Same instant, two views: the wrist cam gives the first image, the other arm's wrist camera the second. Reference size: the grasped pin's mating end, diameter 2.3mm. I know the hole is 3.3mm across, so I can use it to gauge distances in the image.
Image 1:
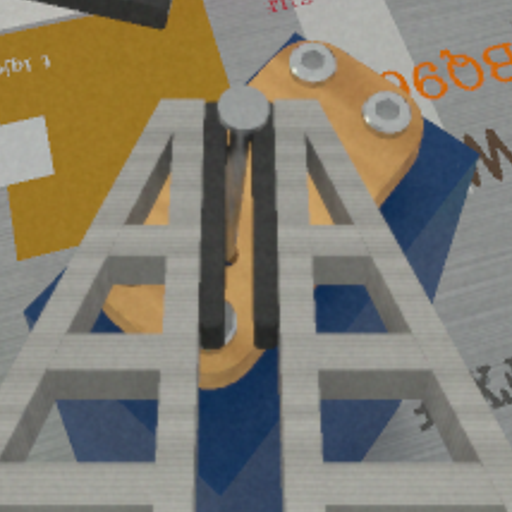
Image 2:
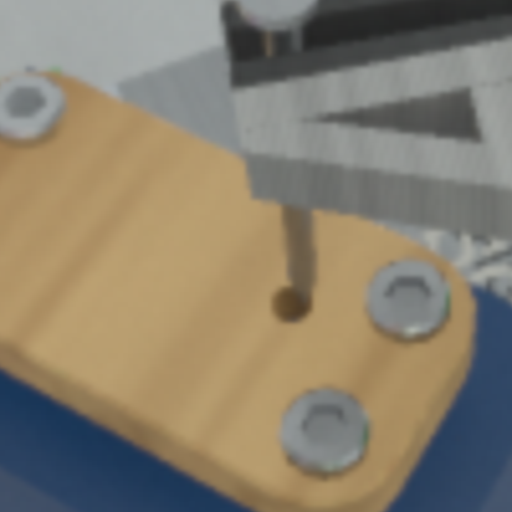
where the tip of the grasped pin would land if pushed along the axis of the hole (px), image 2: [305, 302]
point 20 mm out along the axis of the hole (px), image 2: [277, 158]
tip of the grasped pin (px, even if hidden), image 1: [224, 261]
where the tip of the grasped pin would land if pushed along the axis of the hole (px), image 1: [224, 262]
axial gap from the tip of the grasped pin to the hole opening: 0.02 cm
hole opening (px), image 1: [225, 254]
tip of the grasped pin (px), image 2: [305, 301]
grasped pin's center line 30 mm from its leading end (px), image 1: [240, 133]
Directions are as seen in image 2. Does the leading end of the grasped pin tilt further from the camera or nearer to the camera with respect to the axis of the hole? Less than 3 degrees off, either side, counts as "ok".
nearer
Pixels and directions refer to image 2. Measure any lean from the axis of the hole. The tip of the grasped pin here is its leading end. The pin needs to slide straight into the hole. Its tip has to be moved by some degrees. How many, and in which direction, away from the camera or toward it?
4 degrees, away from the camera.
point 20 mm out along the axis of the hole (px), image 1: [223, 173]
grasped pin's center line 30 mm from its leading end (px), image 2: [282, 43]
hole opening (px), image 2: [291, 304]
